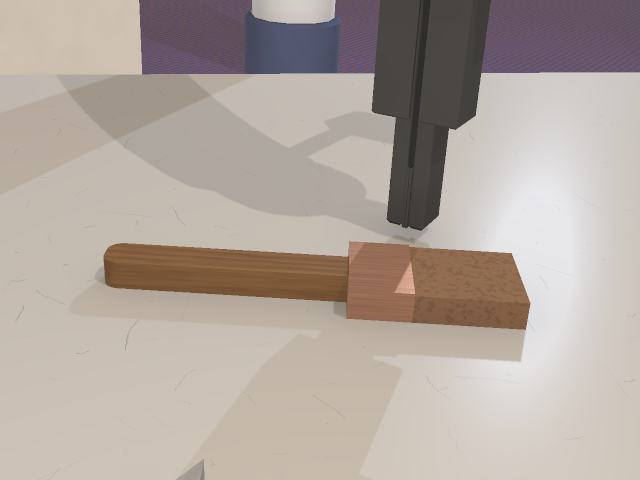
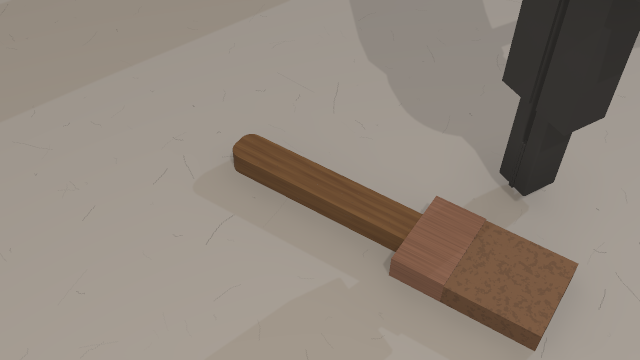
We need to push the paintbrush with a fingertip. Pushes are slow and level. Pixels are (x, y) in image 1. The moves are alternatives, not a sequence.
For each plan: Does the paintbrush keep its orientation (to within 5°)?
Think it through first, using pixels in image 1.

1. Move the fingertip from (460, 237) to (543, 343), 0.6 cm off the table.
Center of mass: (350, 278)
Looking along the push, its line passes 6.1 cm left of the center of mass.
Pushing on the left turns it clockwise.
Answer: No.

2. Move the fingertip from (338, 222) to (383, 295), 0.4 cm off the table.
Center of mass: (350, 278)
Looking along the push, its line passes 1.1 cm left of the center of mass.
Pushing on the left turns it clockwise.
Answer: No.

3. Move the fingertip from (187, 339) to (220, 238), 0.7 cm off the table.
Center of mass: (350, 278)
Looking along the push, its line passes 5.8 cm left of the center of mass.
Pushing on the left turns it clockwise.
Answer: No.
